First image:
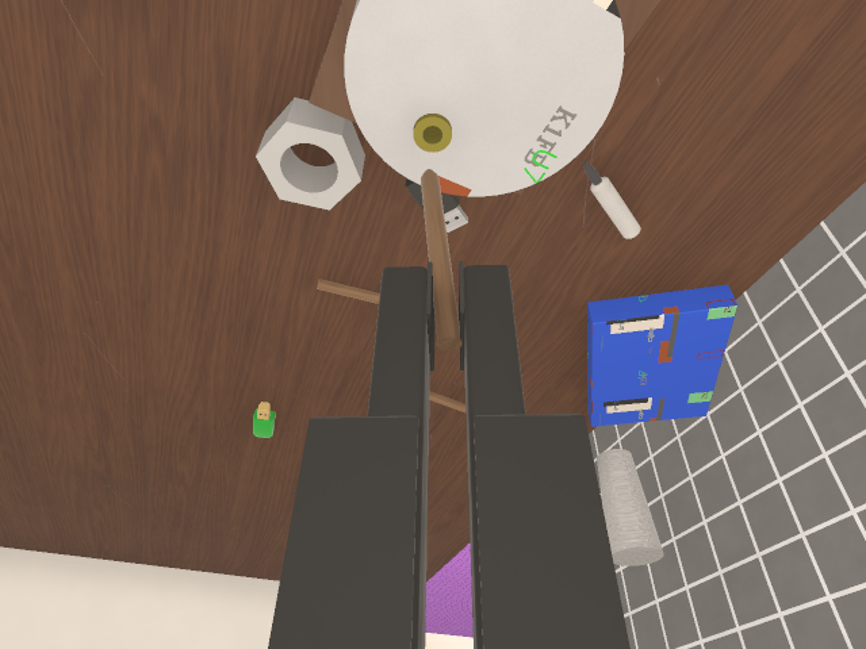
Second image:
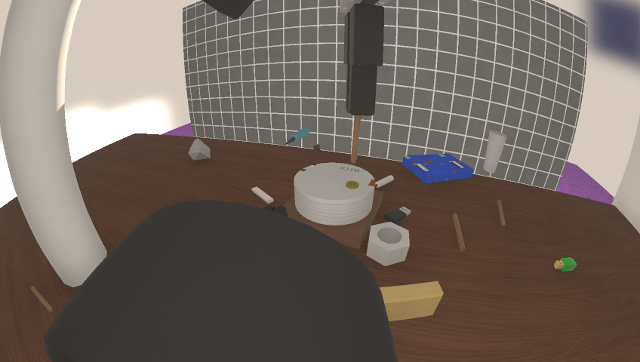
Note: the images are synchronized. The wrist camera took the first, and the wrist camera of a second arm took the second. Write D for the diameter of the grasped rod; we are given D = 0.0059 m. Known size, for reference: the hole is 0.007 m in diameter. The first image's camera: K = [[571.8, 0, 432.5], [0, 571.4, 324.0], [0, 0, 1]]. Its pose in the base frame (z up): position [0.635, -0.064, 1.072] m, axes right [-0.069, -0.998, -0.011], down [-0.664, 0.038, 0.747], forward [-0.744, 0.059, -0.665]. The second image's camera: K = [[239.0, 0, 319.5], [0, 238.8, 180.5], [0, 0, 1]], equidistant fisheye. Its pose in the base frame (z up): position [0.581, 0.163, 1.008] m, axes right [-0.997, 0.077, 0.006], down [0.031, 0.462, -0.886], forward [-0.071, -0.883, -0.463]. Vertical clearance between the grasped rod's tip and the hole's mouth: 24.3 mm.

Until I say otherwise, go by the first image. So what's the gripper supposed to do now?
Swing the grasped rod's tail end 5 deg left and 3 deg toward the camera, pivoting on its leading end. Move the grasped rod 0.9 mm right and 0.9 mm away from the camera. Then guide it straight in.
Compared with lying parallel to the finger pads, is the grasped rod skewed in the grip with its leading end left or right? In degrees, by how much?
left, 5 deg
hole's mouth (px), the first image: (432, 135)
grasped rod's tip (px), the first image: (429, 172)
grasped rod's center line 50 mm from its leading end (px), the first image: (443, 287)
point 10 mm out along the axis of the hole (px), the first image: (432, 150)
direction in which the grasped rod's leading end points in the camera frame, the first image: [-0.08, -0.78, 0.62]
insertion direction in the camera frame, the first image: [0.01, -0.75, 0.67]
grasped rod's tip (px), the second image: (353, 162)
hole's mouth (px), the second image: (352, 183)
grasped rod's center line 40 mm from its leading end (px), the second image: (357, 123)
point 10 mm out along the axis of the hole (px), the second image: (353, 175)
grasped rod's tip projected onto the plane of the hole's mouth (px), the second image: (351, 184)
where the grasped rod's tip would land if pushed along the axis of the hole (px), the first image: (430, 132)
